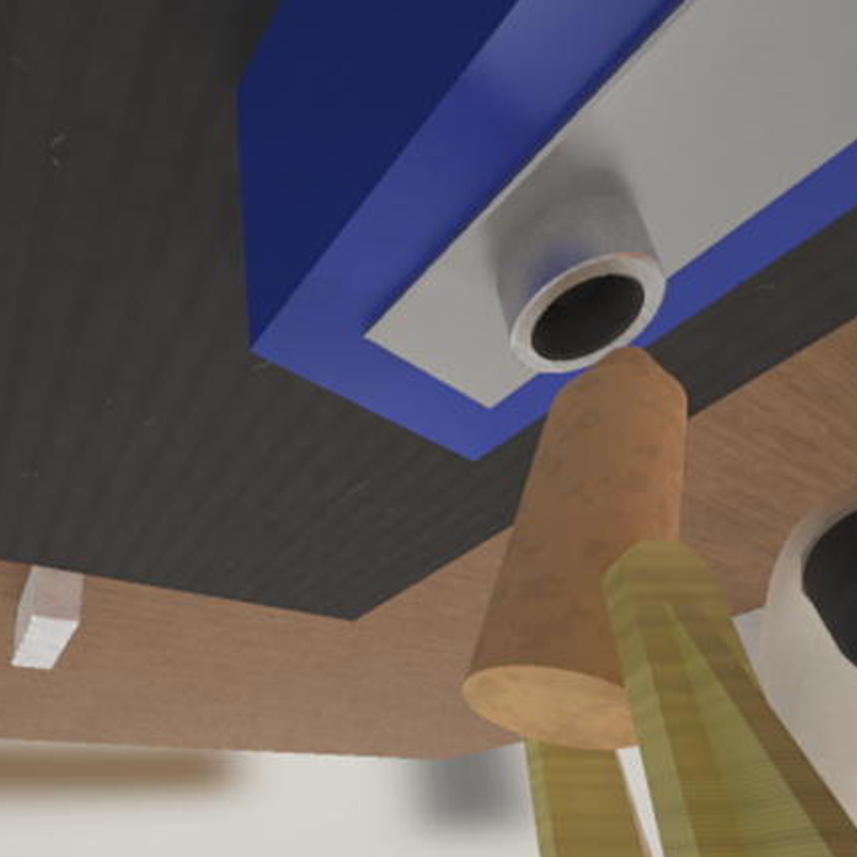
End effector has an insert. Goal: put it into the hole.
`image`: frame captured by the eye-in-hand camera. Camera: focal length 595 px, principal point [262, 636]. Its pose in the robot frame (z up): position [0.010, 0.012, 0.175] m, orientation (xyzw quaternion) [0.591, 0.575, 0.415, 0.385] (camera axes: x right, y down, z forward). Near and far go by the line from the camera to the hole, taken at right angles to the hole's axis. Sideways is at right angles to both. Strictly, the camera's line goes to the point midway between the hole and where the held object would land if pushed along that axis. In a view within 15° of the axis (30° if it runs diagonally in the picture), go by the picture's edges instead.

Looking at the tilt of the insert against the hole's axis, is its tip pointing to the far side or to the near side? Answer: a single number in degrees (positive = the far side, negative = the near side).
18

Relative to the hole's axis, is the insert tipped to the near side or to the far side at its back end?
Near side

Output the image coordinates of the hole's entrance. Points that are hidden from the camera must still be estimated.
[585, 321]

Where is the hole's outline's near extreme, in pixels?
[574, 289]

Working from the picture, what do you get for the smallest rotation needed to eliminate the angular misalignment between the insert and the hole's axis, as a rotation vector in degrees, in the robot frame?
[-24, 3, 0]

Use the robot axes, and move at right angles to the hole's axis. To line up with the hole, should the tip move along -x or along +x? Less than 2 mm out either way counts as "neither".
-x

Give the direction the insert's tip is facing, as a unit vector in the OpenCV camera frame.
[0.36, -0.85, 0.38]

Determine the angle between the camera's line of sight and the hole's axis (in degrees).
49°

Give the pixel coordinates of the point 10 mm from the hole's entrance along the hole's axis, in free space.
[602, 370]

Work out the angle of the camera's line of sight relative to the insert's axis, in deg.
38°

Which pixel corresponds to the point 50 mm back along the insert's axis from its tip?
[572, 625]

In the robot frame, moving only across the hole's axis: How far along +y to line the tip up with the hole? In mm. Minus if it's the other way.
-8.1

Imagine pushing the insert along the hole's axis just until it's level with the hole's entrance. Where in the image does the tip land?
[618, 346]

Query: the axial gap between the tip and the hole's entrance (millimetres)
3.7 mm

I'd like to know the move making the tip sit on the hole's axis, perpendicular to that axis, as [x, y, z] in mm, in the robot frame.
[-5.2, -8.1, 0.0]

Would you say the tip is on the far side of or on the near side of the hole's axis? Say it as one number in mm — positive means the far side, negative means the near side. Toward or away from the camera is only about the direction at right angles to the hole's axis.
9.2

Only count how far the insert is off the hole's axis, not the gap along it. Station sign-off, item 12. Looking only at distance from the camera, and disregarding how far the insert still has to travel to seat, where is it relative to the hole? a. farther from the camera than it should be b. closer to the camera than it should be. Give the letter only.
a

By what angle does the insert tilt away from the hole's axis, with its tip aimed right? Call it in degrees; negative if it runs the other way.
17

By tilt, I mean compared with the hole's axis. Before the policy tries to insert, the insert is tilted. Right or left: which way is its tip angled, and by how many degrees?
Right, 17 degrees

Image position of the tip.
[624, 364]

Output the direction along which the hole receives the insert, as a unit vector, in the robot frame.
[0.00, 0.00, -1.00]

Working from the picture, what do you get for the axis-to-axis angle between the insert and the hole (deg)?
24°
